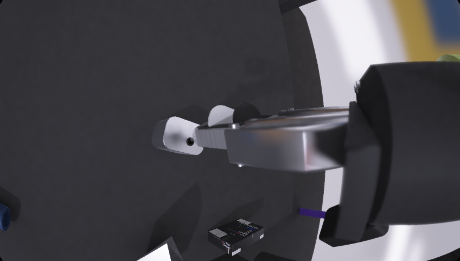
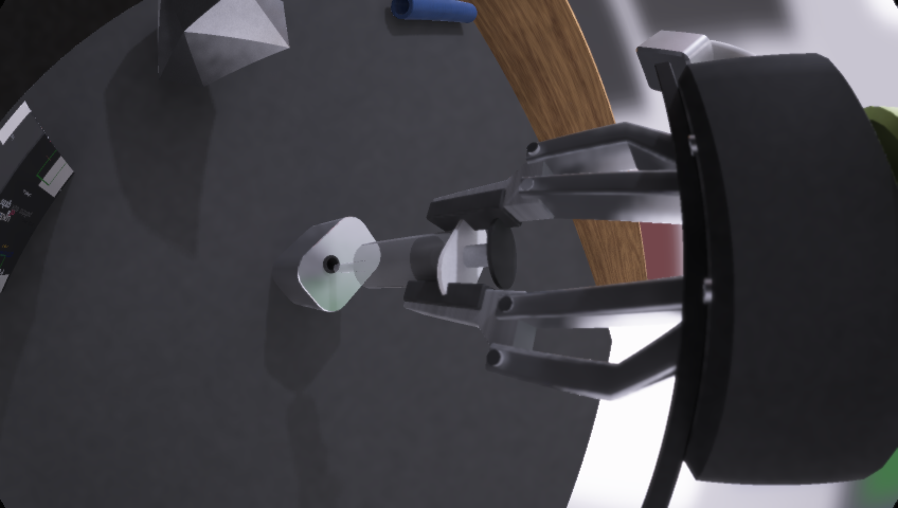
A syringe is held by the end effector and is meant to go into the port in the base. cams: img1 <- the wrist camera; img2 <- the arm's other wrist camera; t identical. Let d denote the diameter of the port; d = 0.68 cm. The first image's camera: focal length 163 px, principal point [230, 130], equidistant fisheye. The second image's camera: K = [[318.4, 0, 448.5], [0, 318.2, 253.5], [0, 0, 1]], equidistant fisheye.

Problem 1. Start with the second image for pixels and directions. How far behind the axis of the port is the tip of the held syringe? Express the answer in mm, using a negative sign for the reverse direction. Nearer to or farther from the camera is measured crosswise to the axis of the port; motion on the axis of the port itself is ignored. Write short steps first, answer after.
The second image: tip at [336, 268], port at [332, 264]
The first image: tip at [192, 139], port at [190, 141]
Let g be the gap along the axis, d the offset away from the second image's camera, and s the offset downward in the second image
s ≈ 2.3 mm
In the second image it looks 2.3 mm out along the axis: 0.49 g + 0.87 d - 0.01 s = 2.3
In the first image it looks 1.7 mm out along the axis: 0.51 g - 0.5 d + 0.7 s = 1.7
Solving: g = 1.8 mm, d = 1.7 mm
So: 1.7

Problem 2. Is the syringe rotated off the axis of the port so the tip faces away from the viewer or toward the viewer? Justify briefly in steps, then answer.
If it were straight, the syringe would be seen about 30° from end-on
It's seen about 39° from end-on
Its rear end leans 39 - 30 = 9° away from the viewer, so its tip points toward the viewer
So: toward

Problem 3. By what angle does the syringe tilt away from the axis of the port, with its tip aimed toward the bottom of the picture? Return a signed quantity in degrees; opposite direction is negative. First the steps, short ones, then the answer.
Tip at [336, 268]
50 mm back along its center line: [411, 261]
If it were straight, that would be at [398, 267]
The difference has a component of 5.3 px toward the top of the picture
At about 2.42 px/mm, that's 5.3 / 2.42 = 2.2 mm
Its rear end leans asin(2.2 / 50) = 3° that way, so its tip points toward the bottom of the picture
So: 3
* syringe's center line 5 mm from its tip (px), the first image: [194, 138]
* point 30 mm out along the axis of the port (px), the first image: [206, 141]
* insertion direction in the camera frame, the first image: [-0.70, 0.06, 0.71]
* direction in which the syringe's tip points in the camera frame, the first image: [-0.59, 0.17, 0.79]
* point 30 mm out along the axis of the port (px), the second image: [364, 263]
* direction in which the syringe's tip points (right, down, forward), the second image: [-0.86, 0.08, 0.51]
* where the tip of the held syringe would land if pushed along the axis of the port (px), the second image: [335, 268]
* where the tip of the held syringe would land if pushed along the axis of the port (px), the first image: [191, 139]

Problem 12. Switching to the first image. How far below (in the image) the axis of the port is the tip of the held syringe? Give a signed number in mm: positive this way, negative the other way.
-2.7
